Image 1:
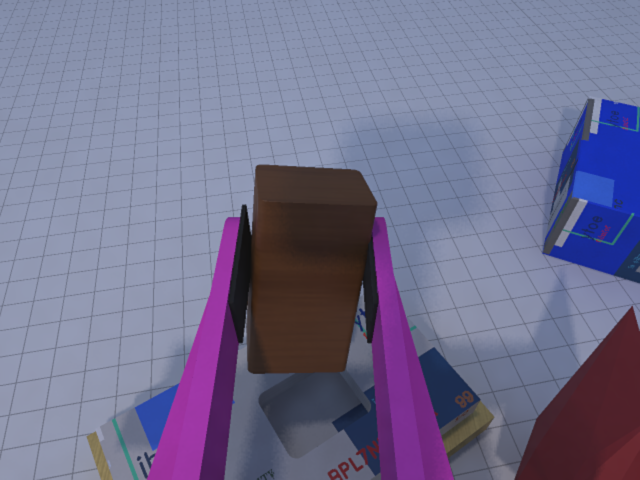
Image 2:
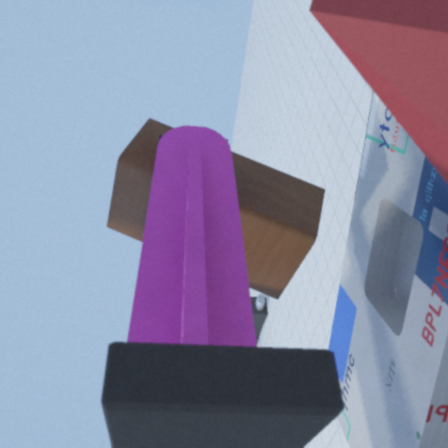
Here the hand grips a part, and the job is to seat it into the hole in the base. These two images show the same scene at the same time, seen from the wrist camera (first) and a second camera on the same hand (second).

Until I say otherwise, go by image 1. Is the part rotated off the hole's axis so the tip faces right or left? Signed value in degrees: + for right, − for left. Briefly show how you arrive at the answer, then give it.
Tip at (294, 346)
50 mm back along its center line: (311, 200)
If it were straight, that would be at (286, 241)
The difference has a component of 27.9 px right
At about 4.06 px/mm, that's 27.9 / 4.06 = 6.9 mm
Its rear end leans asin(6.9 / 50) = 8° that way, so its tip points left
Answer: -8
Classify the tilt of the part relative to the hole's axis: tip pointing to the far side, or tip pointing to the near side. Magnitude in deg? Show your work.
Tip at (294, 346)
50 mm back along its center line: (311, 200)
If it were straight, that would be at (286, 241)
The difference has a component of 48.1 px to the far side
At about 2.97 px/mm, that's 48.1 / 2.97 = 16.2 mm
Its rear end leans asin(16.2 / 50) = 19° that way, so its tip points to the near side
Answer: 19° to the near side
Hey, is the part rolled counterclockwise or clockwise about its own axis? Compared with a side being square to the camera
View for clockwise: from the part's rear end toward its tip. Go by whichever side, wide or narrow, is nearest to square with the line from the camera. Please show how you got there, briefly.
Across its tip, its midline runs from (246, 347) to (340, 346)
Square to the camera, that would run from (247, 341) to (340, 351)
So it's rolled about 11° counterclockwise
Answer: counterclockwise
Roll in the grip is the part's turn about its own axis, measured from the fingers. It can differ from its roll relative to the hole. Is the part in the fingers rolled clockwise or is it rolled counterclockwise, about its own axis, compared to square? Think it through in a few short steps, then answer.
Across its tip, its midline runs from (246, 347) to (340, 346)
Square in the fingers, that would run from (247, 342) to (340, 350)
So it's rolled about 8° counterclockwise
Answer: counterclockwise
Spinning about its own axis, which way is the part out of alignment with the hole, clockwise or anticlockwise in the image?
It's out clockwise.
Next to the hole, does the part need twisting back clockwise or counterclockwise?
counterclockwise
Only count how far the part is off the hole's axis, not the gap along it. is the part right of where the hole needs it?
no
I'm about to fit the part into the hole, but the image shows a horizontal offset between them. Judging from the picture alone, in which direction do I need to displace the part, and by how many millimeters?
Right, 5.5 mm.
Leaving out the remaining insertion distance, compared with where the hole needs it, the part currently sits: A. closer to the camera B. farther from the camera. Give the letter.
B
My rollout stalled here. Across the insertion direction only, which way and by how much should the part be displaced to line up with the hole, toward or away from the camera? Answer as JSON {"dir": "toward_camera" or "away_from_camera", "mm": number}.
{"dir": "toward_camera", "mm": 9.2}
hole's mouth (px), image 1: (314, 402)
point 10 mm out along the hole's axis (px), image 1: (314, 389)
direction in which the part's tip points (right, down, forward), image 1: [-0.12, 0.86, 0.49]
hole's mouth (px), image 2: (390, 263)
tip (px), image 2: (301, 245)
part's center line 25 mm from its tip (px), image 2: (221, 211)
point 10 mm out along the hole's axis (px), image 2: (353, 261)
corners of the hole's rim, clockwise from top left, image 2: (381, 194), (425, 226), (399, 341), (362, 292)
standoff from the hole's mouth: 21.6 mm
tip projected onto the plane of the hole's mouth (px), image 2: (373, 248)
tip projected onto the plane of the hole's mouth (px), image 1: (296, 377)
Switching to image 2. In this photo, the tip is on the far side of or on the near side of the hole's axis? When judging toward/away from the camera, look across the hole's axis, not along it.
far side
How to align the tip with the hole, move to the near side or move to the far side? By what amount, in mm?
10.0 mm to the near side
